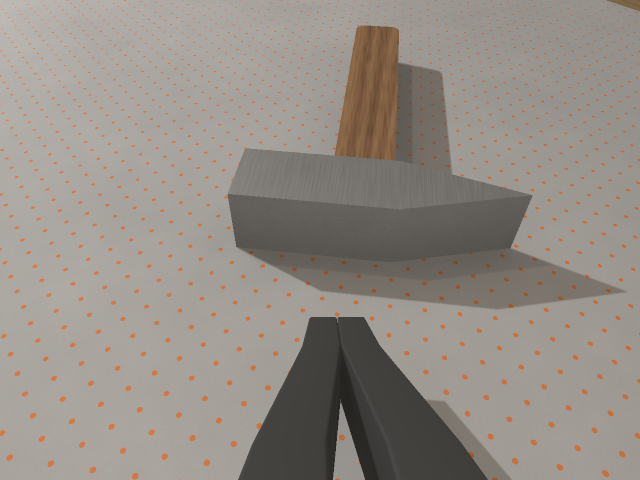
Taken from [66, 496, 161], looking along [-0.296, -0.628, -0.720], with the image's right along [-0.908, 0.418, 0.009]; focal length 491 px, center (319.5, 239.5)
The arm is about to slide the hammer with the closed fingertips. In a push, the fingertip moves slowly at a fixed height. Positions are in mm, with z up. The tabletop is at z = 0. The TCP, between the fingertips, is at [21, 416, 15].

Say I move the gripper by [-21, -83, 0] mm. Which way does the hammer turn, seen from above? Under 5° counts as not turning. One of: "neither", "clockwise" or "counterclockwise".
clockwise

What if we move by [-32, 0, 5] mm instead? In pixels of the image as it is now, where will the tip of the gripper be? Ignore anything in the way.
[417, 303]

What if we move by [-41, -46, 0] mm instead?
[375, 224]

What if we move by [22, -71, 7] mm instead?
[214, 215]

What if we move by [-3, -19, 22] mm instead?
[321, 262]

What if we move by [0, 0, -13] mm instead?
[335, 362]

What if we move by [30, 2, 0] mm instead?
[257, 381]

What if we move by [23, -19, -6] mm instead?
[255, 334]
